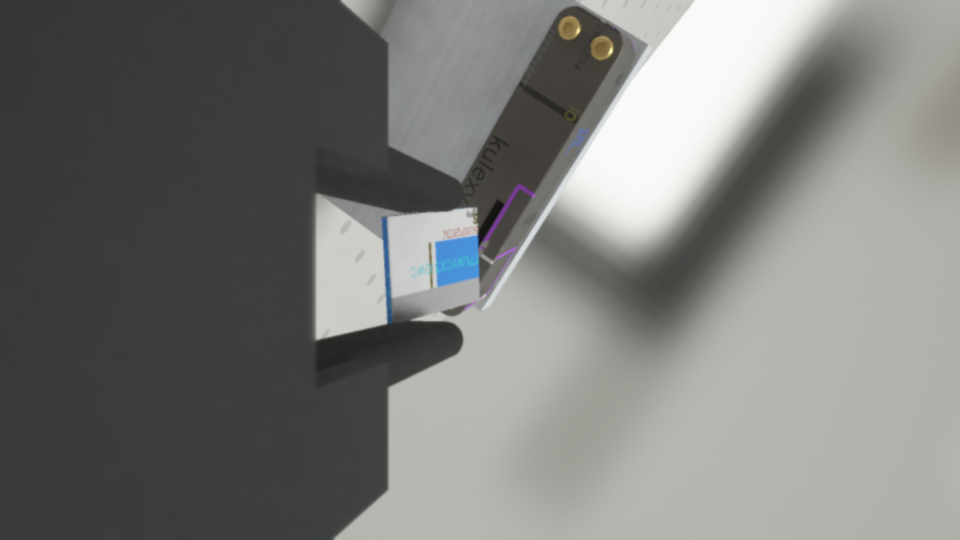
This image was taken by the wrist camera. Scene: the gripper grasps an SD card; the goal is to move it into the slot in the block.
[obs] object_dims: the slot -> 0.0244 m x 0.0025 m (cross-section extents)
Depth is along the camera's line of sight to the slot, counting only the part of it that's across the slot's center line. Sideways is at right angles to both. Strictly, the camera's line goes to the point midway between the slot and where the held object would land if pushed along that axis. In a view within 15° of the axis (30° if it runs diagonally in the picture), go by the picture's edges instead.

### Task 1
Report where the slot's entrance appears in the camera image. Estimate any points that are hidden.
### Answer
(478, 239)
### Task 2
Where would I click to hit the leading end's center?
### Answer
(475, 254)
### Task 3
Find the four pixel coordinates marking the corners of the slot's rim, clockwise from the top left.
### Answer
(497, 198), (504, 204), (460, 277), (453, 272)
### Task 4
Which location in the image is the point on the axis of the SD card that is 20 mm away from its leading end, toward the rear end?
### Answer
(423, 264)
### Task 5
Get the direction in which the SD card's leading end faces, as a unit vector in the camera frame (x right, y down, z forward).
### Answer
[0.60, -0.13, 0.79]
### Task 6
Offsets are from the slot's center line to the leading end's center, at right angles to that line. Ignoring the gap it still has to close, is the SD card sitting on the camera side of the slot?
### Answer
Yes
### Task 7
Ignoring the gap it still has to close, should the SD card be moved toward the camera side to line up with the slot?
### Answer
No
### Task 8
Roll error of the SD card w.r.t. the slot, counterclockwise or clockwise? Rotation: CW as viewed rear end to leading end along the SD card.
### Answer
counterclockwise
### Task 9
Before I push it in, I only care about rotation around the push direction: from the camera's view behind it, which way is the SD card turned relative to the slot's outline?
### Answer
Counterclockwise
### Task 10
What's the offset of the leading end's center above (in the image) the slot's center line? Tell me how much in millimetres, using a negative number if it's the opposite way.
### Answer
-3.2
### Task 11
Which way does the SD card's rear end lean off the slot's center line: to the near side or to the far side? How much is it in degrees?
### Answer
14° to the far side
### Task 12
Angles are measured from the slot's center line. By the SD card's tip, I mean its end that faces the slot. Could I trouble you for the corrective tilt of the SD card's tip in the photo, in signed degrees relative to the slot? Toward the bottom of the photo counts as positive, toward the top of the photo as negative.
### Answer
-9°
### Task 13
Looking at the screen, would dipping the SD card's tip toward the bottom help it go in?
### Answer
No
